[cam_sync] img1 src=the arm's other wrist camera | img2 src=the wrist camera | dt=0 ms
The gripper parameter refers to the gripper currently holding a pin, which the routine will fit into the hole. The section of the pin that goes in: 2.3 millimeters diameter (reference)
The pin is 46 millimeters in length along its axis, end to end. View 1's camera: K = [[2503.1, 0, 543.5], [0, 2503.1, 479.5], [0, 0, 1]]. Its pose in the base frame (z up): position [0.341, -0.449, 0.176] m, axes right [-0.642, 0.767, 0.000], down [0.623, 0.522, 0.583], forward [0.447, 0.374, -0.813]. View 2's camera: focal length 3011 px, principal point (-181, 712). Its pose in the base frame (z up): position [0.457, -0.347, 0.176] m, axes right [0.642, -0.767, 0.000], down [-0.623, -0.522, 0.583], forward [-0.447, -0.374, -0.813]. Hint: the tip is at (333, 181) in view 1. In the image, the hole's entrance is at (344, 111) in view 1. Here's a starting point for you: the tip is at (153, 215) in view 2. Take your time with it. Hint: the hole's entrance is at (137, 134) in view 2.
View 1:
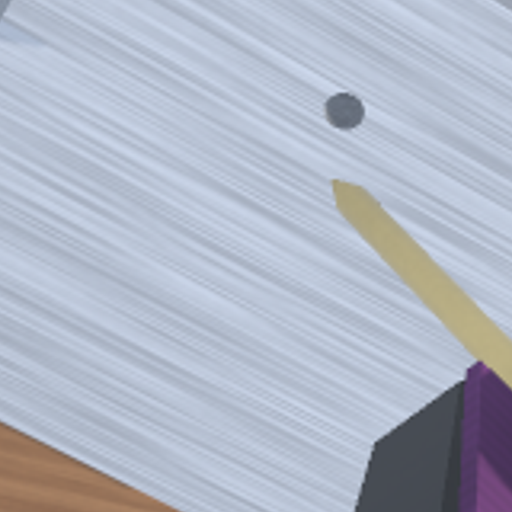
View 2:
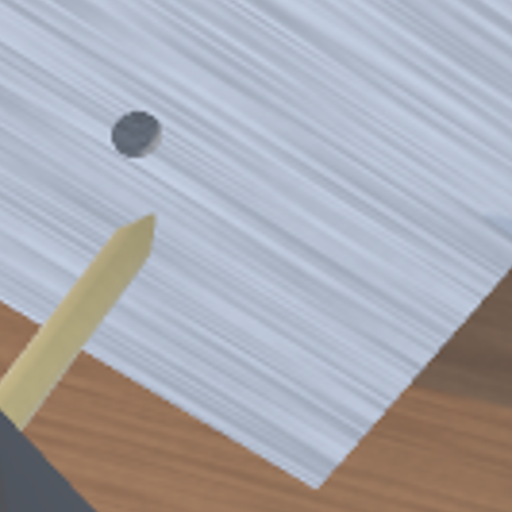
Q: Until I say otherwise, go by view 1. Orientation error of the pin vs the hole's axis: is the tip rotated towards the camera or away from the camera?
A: away
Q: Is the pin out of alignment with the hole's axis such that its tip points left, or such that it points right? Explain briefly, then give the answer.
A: Tip at (333, 181)
20 mm back along its center line: (451, 305)
If it were straight, that would be at (311, 341)
The difference has a component of 134.2 px right
At about 16.45 px/mm, that's 134.2 / 16.45 = 8.2 mm
Its tail end leans asin(8.2 / 20) = 24° that way, so its tip points left
Answer: left
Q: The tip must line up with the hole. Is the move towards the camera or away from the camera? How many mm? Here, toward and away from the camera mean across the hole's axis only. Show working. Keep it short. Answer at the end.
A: View 1: tip at (333, 181), hole at (344, 111)
View 2: tip at (153, 215), hole at (137, 134)
Let g be the gap along the axis, d the offset away from view 1's camera, and s the offset to the right in view 1
s ≈ 0.0 mm
In view 1 it looks 4.7 mm out along the axis: 0.46 g + 0.89 d = 4.7
In view 2 it looks 4.4 mm out along the axis: 0.43 g - 0.83 d - 0.36 s = 4.4
Solving: g = 10.2 mm, d = 0.0 mm
Answer: 0.0 mm
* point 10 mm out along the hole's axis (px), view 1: (334, 180)
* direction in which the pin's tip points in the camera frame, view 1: [-0.43, -0.47, 0.77]
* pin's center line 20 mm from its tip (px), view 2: (13, 403)
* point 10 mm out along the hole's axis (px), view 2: (152, 213)
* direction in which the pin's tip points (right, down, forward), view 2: [0.43, -0.58, 0.69]
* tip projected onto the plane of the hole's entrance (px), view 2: (137, 135)
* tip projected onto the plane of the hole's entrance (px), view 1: (343, 111)
